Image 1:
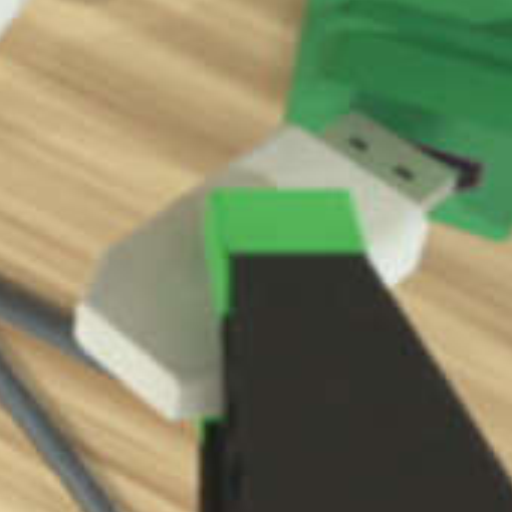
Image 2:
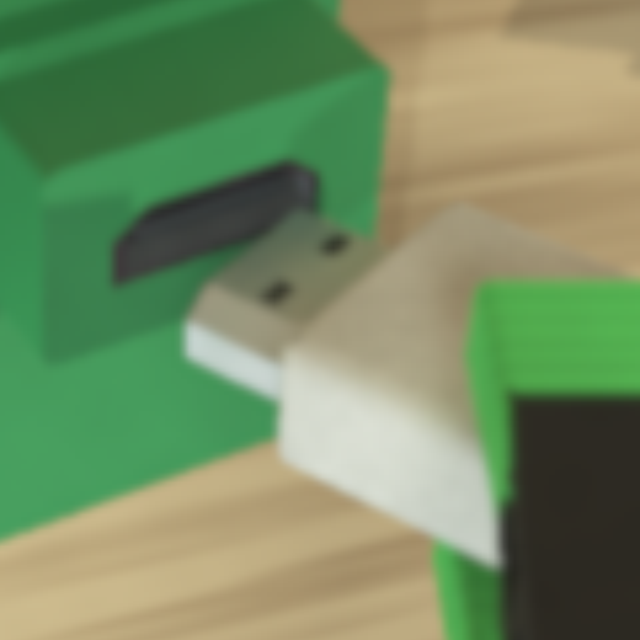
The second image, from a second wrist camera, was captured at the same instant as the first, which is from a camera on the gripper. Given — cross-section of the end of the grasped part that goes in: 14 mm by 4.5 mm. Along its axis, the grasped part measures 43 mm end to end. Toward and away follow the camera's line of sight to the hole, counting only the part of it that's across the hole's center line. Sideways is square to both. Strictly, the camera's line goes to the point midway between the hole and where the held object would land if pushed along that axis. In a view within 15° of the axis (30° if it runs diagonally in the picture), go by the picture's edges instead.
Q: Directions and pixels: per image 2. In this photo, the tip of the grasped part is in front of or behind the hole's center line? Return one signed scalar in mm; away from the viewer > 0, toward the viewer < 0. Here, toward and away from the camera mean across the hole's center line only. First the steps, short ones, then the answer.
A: Image 2: tip at [250, 271], hole at [217, 216]
Image 1: tip at [402, 154], hole at [411, 161]
Let g be the gap along the axis, d the offset away from image 2's camera, and s the offset to the right in image 2
s ≈ -0.8 mm
In image 2 it looks 4.0 mm out along the axis: 0.75 g + 0.66 d = 4.0
In image 1 it looks -0.3 mm out along the axis: 0.66 g - 0.58 d + 0.48 s = -0.3
Solving: g = 2.7 mm, d = 3.0 mm
Answer: 3.0
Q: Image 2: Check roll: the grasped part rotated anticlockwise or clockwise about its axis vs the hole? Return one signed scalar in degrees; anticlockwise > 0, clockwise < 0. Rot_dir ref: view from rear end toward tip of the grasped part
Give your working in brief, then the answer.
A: Across its tip, its midline runs from [249, 299] to [251, 243]
Matched to the hole, that would run from [249, 299] to [251, 243]
So it's rolled about 0°
Answer: 0
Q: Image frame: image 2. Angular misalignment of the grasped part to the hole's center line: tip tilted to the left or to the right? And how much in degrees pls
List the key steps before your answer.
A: Tip at [250, 271]
10 mm back along its center line: [381, 332]
If it were straight, that would be at [335, 363]
The difference has a component of 55.2 px to the right
At about 16.33 px/mm, that's 55.2 / 16.33 = 3.4 mm
Its rear end leans asin(3.4 / 10) = 20° that way, so its tip points to the left
Answer: Left, 20 degrees
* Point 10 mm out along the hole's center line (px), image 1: [387, 217]
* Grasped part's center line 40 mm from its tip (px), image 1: [148, 344]
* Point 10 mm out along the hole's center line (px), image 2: [301, 306]
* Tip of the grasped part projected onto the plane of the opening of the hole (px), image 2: [228, 247]
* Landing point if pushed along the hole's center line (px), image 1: [408, 140]
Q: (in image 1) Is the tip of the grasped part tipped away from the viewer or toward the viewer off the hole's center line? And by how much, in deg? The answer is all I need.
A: Toward, 5 degrees
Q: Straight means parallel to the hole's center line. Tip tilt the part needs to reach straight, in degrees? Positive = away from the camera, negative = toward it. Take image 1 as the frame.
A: +5°
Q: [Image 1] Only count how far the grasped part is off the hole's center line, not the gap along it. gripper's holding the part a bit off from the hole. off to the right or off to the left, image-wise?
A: to the left
